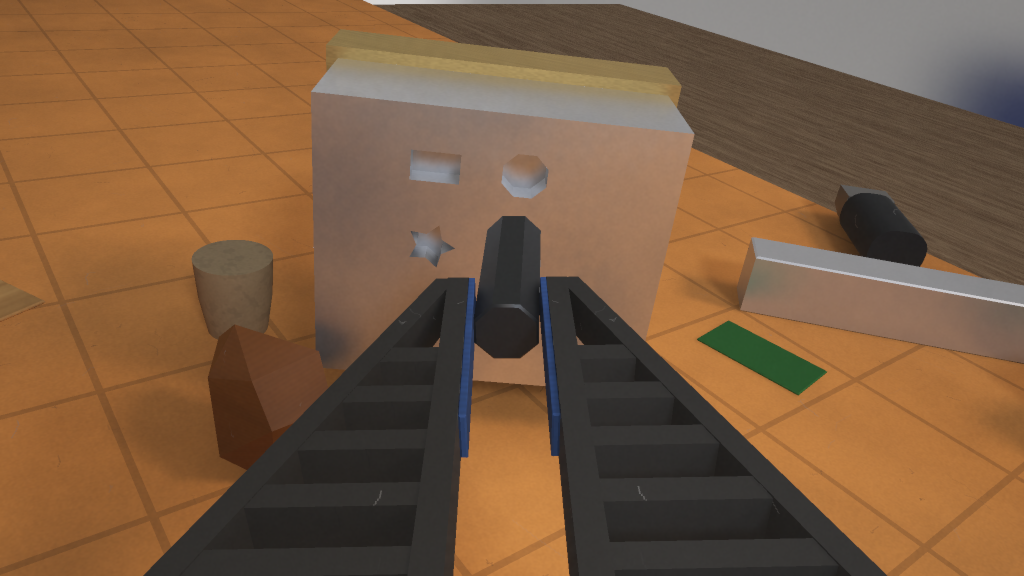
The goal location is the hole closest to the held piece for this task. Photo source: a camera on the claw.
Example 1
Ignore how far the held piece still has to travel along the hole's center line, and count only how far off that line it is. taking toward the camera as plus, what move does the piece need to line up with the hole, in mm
-4 mm
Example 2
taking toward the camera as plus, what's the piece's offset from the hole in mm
+4 mm
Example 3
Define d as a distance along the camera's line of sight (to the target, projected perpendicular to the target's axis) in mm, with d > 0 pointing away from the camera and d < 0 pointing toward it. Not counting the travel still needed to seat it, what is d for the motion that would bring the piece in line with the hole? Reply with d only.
4
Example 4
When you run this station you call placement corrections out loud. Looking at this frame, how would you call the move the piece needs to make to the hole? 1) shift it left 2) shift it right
2
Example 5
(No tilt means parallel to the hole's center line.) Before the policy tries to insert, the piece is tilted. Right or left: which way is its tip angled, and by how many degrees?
Right, 3 degrees
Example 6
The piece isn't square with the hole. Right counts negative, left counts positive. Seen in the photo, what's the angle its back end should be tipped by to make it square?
-3°
